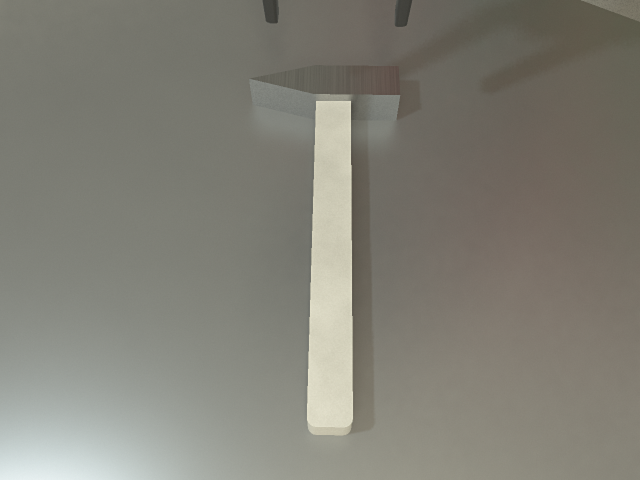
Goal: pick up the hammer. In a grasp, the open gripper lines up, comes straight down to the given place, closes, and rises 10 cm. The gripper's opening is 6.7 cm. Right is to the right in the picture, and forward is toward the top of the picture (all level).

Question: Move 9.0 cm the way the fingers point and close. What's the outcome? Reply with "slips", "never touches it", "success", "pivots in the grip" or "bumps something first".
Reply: success
